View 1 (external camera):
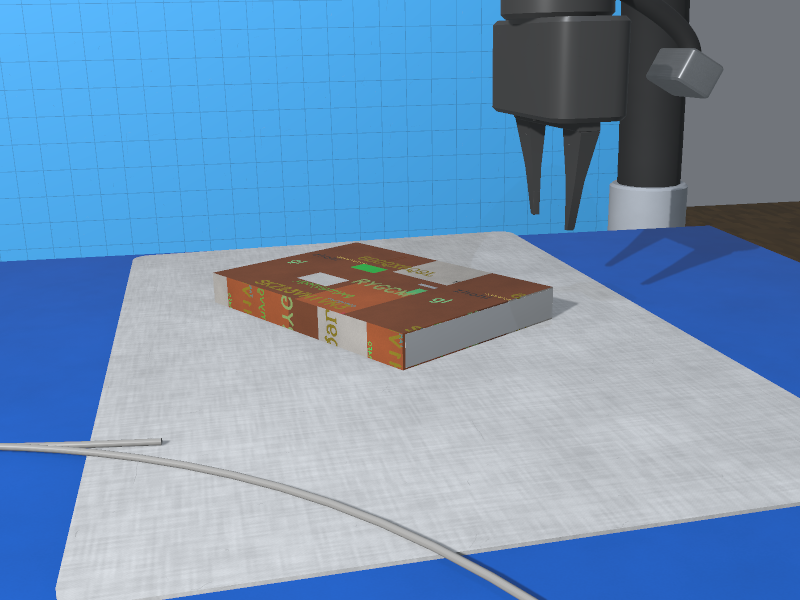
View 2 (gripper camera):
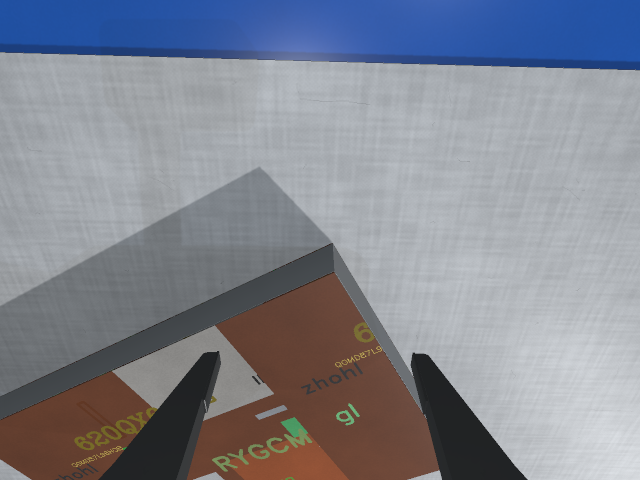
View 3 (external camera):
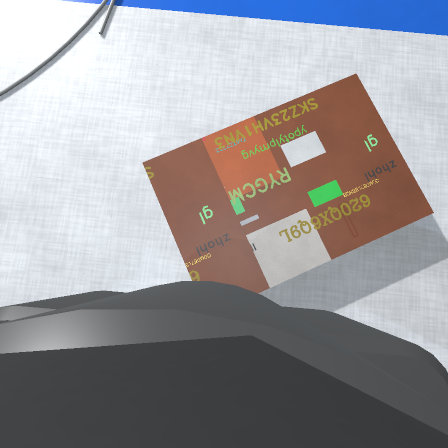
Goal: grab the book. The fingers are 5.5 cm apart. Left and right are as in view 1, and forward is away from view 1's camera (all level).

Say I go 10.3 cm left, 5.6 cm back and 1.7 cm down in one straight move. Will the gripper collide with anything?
No.
